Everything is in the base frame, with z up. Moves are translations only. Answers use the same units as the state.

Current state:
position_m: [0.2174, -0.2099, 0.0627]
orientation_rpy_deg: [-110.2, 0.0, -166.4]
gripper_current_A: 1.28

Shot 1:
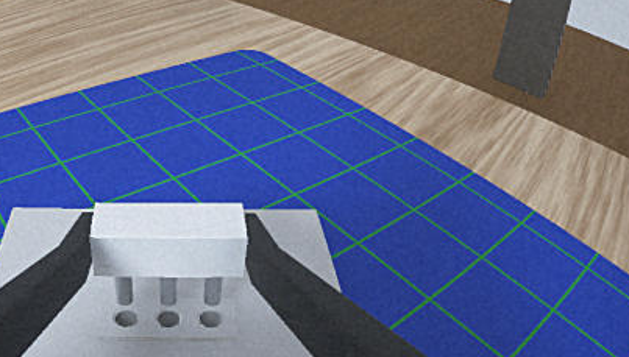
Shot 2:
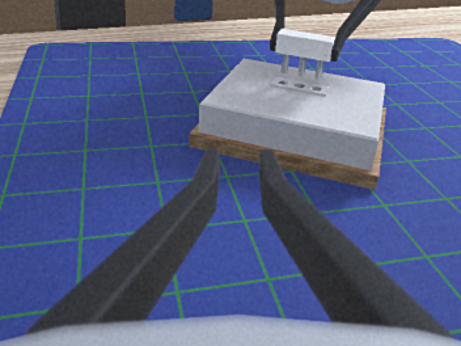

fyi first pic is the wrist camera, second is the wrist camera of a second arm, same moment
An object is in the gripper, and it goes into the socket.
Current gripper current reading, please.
1.28 A

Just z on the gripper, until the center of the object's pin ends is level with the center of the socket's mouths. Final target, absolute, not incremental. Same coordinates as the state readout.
[0.2174, -0.2099, 0.0552]
